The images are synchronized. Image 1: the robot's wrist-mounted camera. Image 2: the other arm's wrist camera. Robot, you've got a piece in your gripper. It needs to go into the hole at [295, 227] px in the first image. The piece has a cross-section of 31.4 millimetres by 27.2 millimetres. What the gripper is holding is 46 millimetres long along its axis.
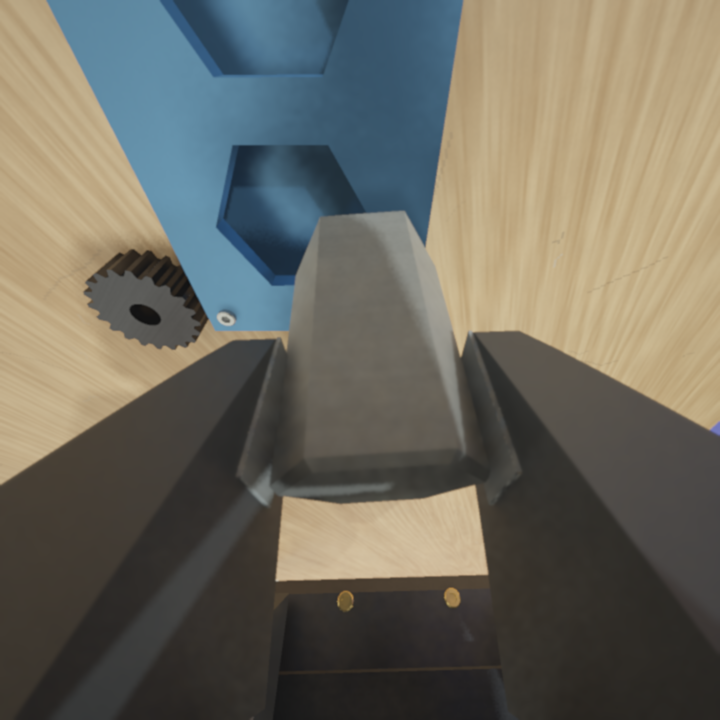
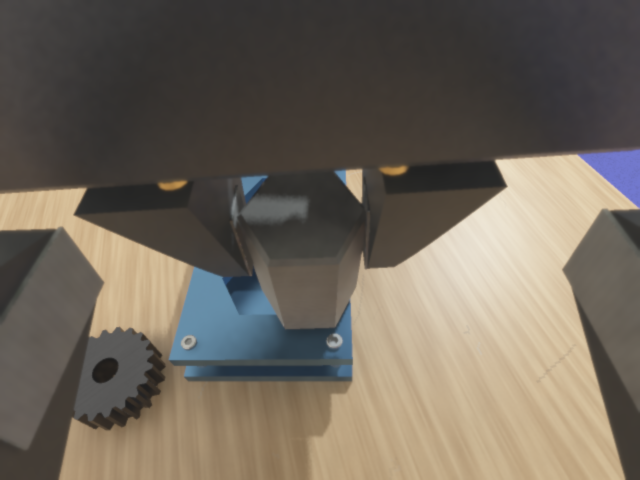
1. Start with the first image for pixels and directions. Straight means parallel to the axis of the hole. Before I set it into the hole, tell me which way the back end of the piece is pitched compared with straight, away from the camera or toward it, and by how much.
Away from the camera by 8°
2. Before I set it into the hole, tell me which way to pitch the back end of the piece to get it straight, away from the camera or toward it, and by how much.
Toward the camera by 8°
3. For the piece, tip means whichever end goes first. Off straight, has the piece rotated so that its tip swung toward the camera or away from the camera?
Toward the camera
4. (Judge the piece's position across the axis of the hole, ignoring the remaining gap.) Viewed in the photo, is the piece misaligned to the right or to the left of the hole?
Right
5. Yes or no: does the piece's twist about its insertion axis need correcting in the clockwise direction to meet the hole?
Yes
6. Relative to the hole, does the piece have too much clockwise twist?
No.
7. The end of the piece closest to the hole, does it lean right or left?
It leans left.
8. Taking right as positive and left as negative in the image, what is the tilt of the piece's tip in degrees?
-5°
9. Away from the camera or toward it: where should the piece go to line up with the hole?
Toward it
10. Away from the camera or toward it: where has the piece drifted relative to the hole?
Away from it
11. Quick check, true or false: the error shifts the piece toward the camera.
False
